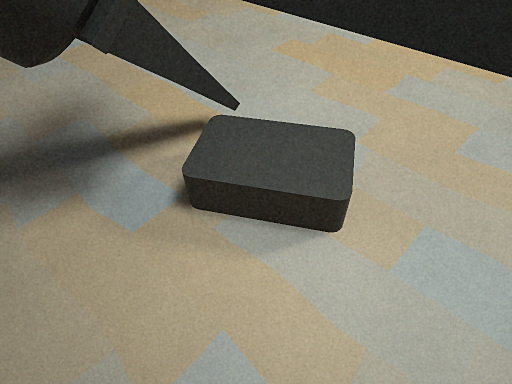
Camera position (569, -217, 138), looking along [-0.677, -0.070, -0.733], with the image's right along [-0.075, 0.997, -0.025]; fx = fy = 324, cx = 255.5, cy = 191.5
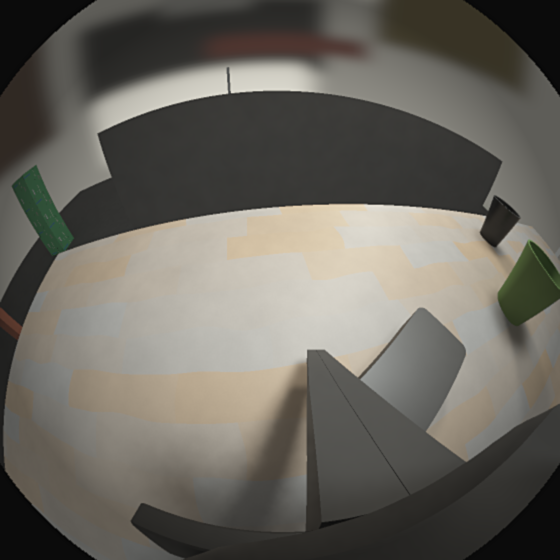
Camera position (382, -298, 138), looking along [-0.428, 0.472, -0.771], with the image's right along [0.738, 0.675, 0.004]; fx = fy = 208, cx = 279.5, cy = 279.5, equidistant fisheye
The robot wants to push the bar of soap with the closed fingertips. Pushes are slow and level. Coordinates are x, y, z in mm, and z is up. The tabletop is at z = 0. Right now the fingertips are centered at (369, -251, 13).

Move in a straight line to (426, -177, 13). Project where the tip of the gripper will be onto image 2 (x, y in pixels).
(423, 322)

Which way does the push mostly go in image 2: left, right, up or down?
right

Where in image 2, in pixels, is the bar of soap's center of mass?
(412, 373)

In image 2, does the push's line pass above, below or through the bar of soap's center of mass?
Above it

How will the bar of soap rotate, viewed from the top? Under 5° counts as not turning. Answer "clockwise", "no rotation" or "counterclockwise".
clockwise
